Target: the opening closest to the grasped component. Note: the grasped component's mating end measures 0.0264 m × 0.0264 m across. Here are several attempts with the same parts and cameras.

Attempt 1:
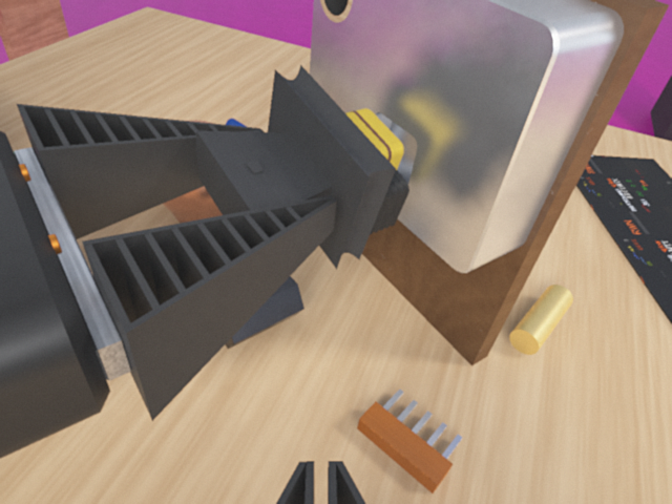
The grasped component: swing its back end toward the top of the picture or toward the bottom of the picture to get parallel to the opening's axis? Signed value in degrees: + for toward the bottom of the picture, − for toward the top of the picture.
0
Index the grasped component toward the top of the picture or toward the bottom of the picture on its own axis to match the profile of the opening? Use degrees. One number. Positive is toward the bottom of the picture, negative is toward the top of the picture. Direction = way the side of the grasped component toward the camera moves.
-11
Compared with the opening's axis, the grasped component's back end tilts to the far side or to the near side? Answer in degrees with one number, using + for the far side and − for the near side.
-1
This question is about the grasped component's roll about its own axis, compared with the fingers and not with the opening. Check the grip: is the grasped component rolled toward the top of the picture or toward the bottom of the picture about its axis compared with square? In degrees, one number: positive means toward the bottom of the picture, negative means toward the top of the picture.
11
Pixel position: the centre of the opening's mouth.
(390, 154)

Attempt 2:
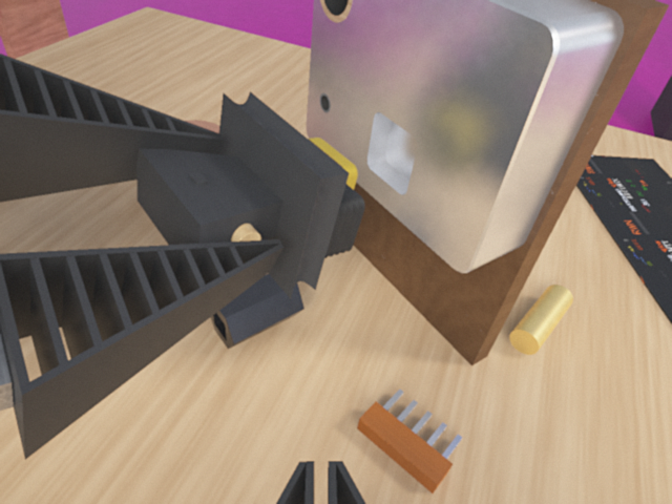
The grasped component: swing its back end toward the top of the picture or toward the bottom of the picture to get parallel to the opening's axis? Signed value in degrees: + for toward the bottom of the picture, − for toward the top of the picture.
6
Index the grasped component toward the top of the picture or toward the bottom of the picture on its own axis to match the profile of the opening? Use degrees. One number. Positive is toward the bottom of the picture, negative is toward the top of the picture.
0
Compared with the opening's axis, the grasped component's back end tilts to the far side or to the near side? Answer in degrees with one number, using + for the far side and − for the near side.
-8
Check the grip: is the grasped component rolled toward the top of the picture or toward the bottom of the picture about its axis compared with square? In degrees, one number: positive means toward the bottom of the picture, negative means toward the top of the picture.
-15
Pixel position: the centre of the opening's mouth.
(390, 154)

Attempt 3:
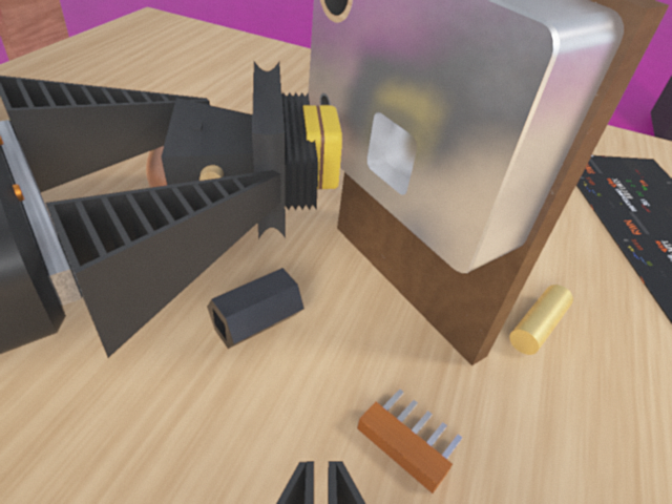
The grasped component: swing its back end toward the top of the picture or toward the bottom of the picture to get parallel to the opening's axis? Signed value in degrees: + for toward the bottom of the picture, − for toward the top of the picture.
15
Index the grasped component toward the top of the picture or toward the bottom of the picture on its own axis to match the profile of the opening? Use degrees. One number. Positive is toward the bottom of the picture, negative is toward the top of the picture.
0
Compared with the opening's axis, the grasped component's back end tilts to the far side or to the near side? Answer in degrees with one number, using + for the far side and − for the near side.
24
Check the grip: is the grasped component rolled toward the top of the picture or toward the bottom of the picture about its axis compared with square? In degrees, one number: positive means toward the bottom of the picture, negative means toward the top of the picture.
-1
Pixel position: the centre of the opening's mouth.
(390, 154)

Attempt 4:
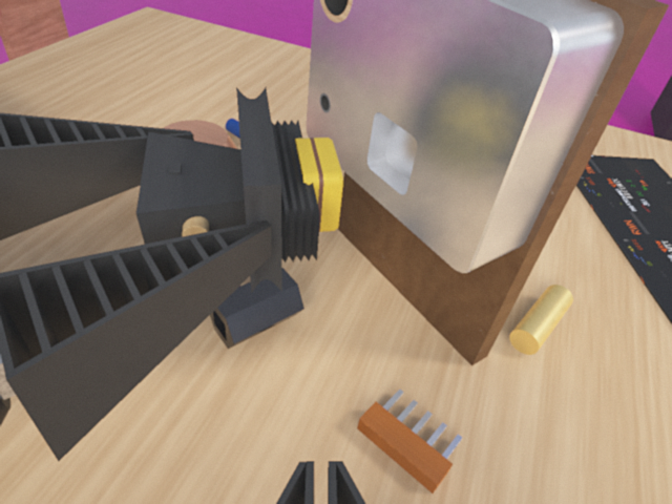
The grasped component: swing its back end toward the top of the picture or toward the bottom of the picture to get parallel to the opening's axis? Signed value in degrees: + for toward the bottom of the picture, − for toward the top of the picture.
14
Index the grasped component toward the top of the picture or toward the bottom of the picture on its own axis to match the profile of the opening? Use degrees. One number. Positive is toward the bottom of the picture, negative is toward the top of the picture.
-2
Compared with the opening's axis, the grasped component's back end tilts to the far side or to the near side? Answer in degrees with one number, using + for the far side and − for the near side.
20
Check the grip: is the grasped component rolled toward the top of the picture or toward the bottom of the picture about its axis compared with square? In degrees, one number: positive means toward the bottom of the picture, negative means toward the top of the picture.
2
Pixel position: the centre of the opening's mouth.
(390, 154)

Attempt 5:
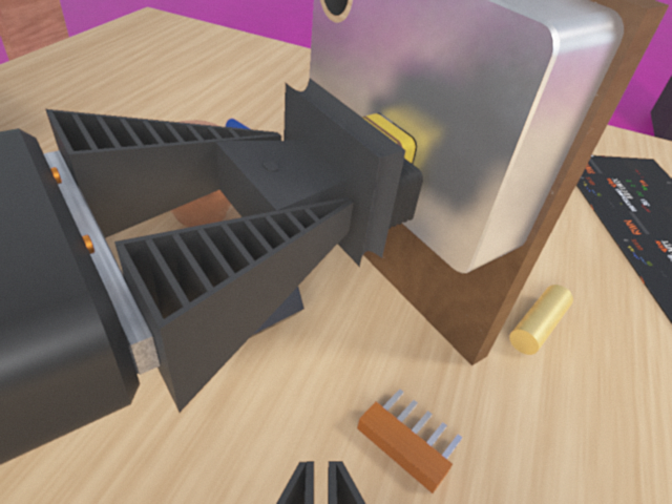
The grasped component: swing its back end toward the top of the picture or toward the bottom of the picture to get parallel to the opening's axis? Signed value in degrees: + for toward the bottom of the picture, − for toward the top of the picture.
0
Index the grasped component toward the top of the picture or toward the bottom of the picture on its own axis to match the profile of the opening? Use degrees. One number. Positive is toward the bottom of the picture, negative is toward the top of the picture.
0
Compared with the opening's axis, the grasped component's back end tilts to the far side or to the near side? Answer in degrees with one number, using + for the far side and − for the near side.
0
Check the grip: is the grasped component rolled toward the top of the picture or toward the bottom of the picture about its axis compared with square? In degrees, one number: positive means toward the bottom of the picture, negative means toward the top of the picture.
0
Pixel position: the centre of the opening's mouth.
(390, 154)

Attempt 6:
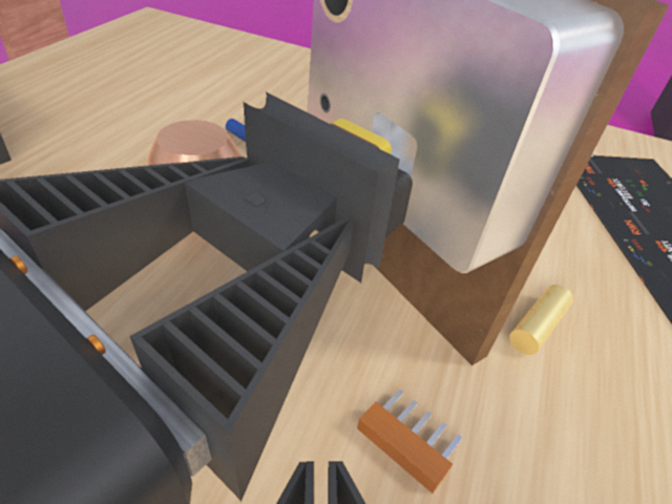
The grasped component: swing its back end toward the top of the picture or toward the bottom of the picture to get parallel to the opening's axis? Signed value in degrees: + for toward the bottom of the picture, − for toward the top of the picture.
-11
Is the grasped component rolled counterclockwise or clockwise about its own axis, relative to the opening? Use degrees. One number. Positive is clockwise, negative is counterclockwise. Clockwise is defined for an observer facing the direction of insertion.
0
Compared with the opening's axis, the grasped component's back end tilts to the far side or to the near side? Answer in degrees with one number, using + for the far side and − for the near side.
-11
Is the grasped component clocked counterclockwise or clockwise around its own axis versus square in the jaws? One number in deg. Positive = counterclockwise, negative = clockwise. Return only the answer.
0
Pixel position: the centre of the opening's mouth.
(390, 154)

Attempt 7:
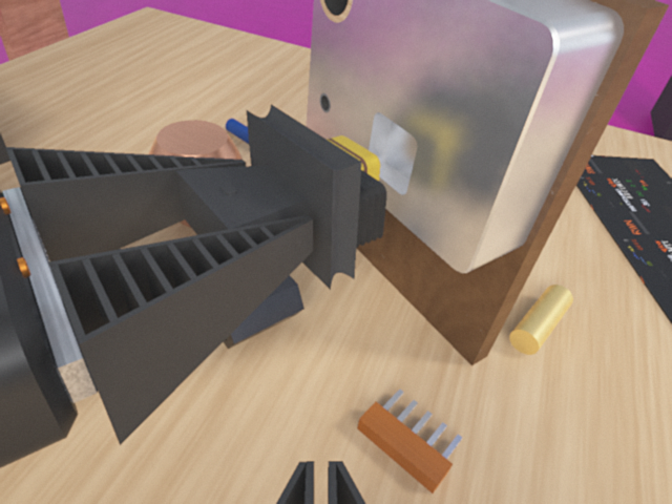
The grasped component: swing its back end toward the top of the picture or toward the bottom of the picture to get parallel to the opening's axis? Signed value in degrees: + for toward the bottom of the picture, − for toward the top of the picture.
0
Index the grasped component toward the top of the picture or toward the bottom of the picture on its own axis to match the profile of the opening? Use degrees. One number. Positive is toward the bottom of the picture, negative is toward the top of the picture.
7
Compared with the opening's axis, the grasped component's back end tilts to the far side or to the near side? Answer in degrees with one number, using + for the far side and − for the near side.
0
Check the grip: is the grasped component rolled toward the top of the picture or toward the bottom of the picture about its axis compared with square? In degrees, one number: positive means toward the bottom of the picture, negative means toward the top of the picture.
0
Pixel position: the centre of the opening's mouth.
(390, 154)

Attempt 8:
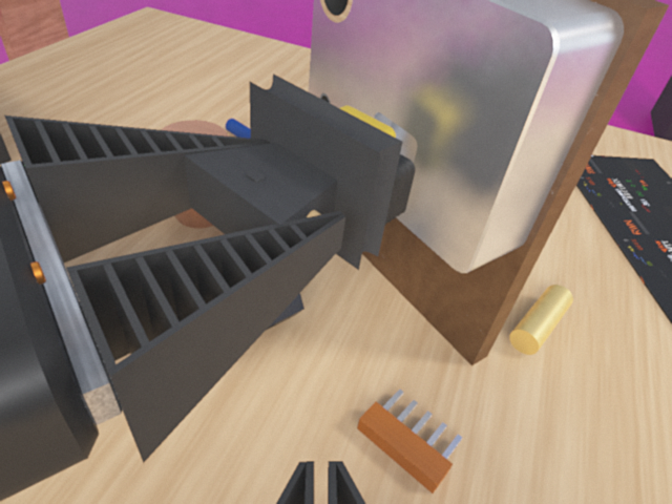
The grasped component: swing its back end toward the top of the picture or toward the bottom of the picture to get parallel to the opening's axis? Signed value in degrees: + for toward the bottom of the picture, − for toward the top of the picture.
-8
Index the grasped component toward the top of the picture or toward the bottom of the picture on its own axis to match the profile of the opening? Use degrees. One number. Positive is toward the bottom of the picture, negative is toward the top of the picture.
0
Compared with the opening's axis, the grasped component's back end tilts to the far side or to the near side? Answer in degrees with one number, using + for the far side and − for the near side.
-10
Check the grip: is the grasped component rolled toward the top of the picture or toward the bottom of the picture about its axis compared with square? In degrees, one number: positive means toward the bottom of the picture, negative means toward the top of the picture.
0
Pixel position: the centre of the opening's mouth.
(390, 154)
